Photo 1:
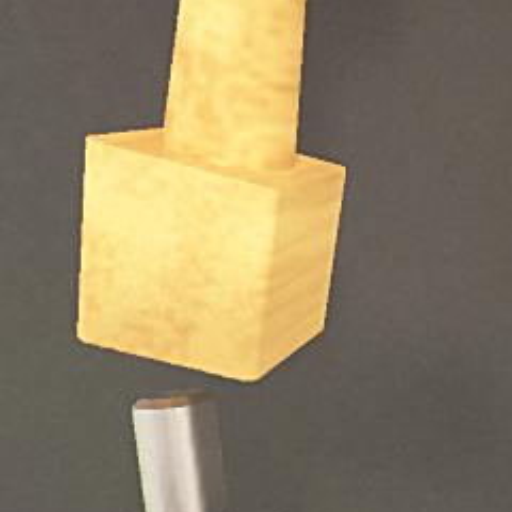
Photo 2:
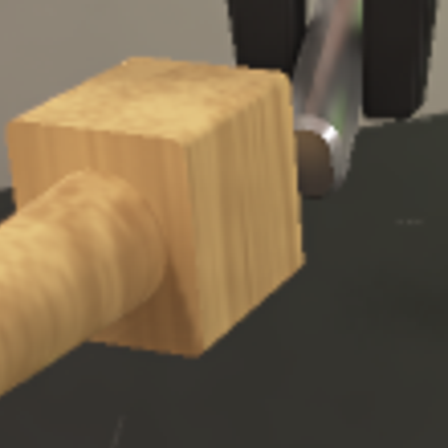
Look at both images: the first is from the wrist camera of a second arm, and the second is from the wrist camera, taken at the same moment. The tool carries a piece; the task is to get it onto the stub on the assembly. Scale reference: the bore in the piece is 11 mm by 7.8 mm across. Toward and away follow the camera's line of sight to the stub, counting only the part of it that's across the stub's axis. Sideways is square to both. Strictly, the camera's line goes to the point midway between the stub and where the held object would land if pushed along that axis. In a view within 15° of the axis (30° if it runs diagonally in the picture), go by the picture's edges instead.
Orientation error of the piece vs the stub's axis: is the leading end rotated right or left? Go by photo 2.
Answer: right

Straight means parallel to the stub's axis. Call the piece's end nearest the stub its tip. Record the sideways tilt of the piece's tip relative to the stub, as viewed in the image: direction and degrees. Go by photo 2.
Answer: Right, 19.6°

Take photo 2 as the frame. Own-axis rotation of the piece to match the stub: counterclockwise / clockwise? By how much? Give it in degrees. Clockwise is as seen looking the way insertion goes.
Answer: 0.0°

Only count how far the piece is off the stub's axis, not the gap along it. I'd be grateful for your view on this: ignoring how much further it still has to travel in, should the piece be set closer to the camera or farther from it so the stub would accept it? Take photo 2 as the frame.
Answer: farther

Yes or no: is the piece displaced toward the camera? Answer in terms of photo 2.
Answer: Yes

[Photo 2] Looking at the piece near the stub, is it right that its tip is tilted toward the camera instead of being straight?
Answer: No

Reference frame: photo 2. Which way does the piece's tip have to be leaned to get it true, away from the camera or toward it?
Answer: Toward
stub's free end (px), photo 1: (173, 393)
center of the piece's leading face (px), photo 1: (212, 334)
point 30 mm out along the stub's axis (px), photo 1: (140, 136)
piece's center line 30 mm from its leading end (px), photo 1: (239, 63)
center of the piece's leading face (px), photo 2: (217, 163)
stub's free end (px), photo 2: (307, 163)
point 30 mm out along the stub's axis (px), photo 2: (260, 333)
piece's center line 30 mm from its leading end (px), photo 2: (45, 281)
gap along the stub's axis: 7 mm
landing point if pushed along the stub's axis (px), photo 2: (230, 127)
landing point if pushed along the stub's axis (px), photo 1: (220, 397)

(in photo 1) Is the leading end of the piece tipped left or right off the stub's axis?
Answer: left

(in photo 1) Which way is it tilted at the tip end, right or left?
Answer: left

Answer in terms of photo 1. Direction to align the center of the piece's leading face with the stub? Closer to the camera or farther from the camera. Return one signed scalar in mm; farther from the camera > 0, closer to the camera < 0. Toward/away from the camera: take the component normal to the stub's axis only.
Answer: 8

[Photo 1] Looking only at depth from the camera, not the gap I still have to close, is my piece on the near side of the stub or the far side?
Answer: It's on the near side.
